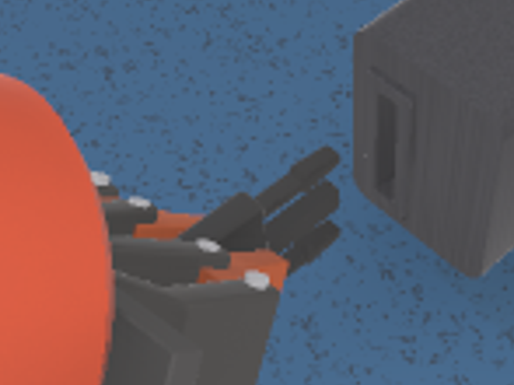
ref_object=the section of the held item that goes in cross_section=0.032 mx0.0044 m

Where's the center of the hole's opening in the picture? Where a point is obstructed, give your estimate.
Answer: (385,149)

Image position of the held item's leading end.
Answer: (333,192)

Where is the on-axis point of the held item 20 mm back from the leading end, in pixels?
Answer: (266,243)

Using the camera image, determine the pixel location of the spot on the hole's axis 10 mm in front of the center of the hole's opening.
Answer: (354,173)

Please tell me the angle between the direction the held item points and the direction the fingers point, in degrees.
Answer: 37.1 deg

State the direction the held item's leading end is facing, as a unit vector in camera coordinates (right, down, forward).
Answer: [0.73, -0.57, 0.38]

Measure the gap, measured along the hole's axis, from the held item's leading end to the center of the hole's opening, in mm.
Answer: 17.0 mm

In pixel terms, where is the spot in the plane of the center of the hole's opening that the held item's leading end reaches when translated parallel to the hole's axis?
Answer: (387,150)

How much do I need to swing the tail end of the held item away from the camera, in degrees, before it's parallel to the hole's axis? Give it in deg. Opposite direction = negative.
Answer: -0.2

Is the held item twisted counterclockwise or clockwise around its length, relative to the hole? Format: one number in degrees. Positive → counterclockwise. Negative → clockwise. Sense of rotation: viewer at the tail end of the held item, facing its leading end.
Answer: 0.0

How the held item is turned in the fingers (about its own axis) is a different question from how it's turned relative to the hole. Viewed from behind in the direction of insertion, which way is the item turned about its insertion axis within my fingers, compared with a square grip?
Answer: Clockwise

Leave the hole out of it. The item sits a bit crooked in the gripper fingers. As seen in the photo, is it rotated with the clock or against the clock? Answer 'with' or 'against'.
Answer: with
